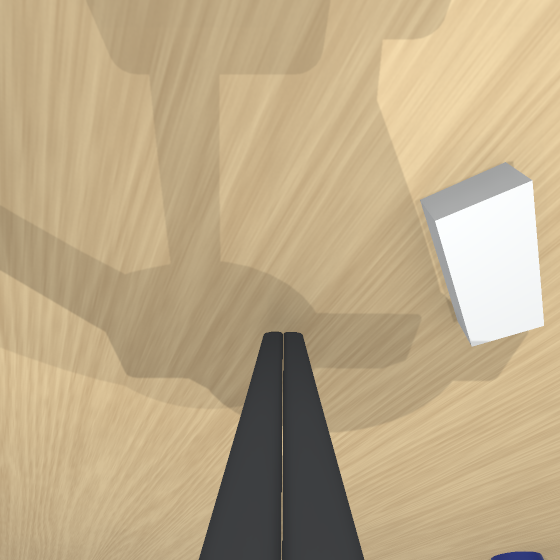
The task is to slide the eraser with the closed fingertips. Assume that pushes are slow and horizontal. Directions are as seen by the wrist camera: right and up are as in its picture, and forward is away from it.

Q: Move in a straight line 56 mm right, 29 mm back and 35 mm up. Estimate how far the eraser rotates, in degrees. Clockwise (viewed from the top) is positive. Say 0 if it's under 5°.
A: 36

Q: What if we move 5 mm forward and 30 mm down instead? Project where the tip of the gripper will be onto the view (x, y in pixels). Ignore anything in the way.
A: (283, 415)

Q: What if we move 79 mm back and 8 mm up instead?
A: (287, 381)
